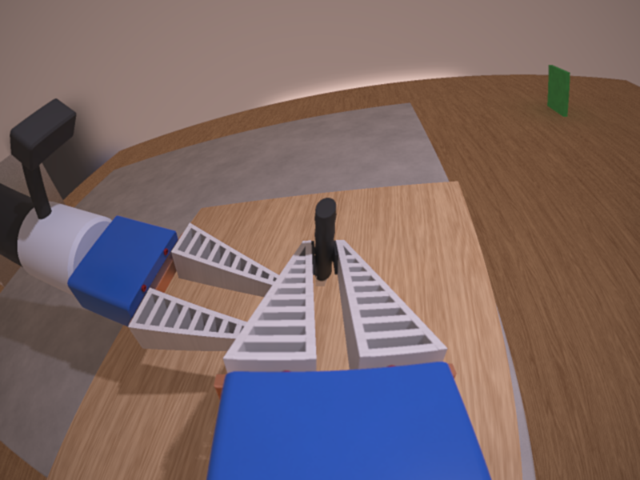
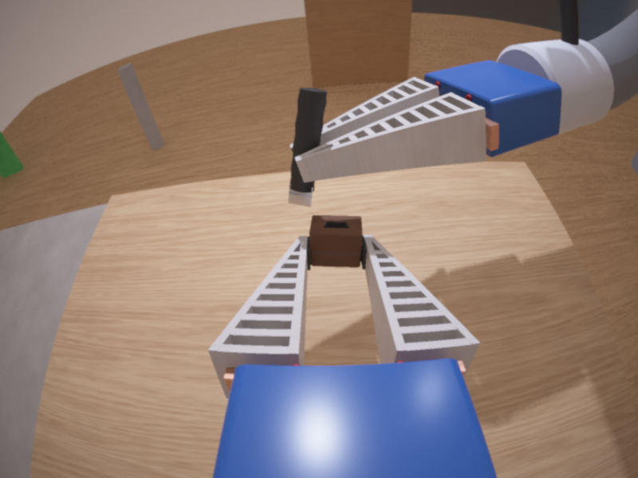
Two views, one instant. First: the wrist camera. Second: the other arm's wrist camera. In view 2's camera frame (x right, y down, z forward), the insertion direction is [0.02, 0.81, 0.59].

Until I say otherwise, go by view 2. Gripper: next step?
Swing the gripped part's rear end 8° left, pivoting on its leading end. Roll it 4° counterclockwise, as seen from its rear end. Shift the gripped part 20.5 mm right and 19.5 mm towards the camera. Then slide it straight in.
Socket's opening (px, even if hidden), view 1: (287, 302)
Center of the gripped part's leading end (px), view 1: (323, 279)
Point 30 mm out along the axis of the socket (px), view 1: (285, 272)
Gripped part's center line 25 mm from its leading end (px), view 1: (323, 257)
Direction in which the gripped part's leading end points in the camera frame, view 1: [-0.01, 0.61, 0.79]
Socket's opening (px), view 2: (336, 224)
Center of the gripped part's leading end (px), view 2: (300, 203)
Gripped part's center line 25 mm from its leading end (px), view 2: (304, 164)
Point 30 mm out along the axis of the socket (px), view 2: (336, 175)
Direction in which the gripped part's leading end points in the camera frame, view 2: [-0.12, 0.80, 0.58]
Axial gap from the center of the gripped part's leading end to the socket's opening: 3.5 mm
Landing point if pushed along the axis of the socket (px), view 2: (300, 208)
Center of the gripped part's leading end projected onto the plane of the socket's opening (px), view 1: (322, 282)
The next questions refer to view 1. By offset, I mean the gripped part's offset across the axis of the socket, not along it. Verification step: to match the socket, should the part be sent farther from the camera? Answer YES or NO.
NO
